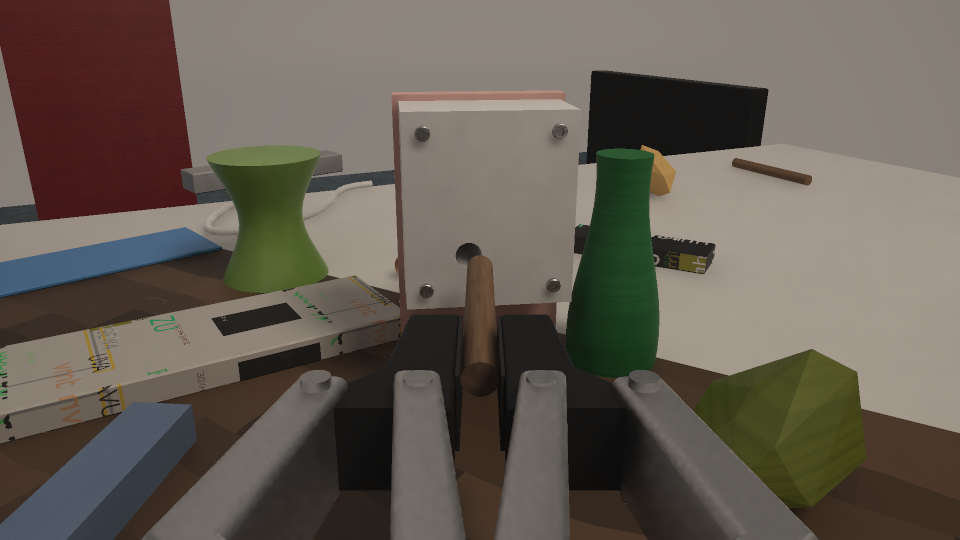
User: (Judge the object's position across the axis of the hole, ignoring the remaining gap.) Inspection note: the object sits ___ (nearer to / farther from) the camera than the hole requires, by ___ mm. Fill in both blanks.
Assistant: Farther from, 1.3 mm
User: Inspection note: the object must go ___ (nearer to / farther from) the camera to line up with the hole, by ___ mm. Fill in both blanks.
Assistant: Nearer to, 1.3 mm
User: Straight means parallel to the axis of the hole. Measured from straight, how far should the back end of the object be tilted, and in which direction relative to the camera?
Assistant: 5°, away from the camera
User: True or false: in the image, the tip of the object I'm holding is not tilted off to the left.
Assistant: True
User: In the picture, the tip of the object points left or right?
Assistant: right
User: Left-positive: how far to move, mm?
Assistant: 1.7 mm
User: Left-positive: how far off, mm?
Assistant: -1.7 mm
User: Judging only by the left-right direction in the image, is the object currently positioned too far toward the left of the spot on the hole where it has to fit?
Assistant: No
